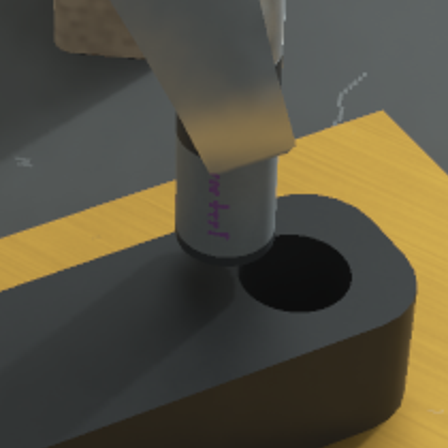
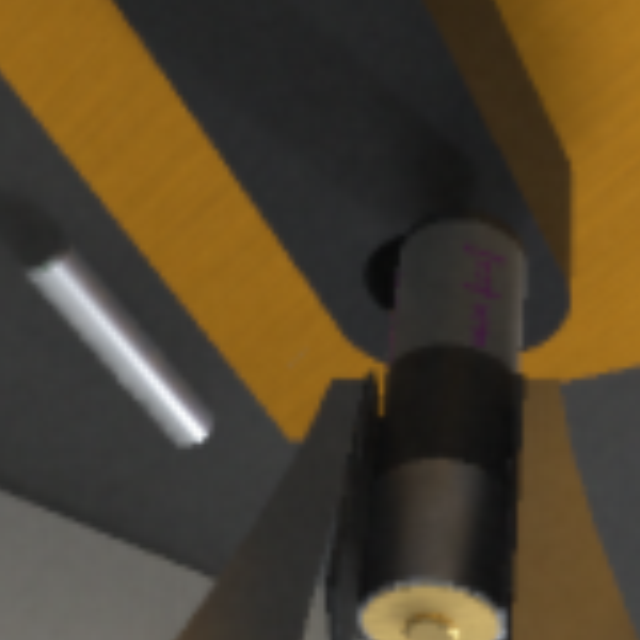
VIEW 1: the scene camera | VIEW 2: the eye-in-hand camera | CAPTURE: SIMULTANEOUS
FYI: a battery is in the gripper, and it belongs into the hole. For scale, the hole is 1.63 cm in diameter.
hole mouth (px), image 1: (294, 272)
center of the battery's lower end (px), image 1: (224, 234)
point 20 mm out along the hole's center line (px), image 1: (301, 170)
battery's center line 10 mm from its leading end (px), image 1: (225, 184)
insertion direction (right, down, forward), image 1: [0.10, 0.80, 0.60]
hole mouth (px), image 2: (431, 279)
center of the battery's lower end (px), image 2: (463, 251)
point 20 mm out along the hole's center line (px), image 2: (420, 409)
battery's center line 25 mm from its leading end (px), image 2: (448, 420)
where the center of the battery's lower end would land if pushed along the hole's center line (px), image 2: (465, 224)
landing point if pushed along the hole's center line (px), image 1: (223, 256)
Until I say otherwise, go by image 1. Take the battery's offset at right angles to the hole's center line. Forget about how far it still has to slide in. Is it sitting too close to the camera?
No
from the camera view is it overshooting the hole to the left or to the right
to the left
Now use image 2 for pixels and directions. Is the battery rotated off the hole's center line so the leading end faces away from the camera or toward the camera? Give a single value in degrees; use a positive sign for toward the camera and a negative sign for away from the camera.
-1
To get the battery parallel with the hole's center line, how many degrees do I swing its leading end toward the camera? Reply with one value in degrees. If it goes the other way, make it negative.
+1
